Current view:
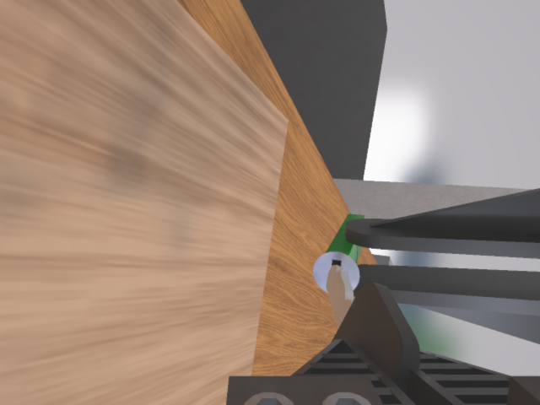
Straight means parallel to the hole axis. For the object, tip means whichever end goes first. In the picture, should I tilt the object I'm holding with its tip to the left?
No
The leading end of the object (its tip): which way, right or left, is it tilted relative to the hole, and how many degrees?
Left, 21°
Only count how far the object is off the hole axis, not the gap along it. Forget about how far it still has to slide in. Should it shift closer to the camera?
No
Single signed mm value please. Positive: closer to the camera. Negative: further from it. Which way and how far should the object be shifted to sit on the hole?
-4
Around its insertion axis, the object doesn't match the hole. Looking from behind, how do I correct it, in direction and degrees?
Counter-clockwise by 21°
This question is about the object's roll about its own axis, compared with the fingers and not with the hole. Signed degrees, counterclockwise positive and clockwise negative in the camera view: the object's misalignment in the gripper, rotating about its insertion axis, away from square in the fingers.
-19°
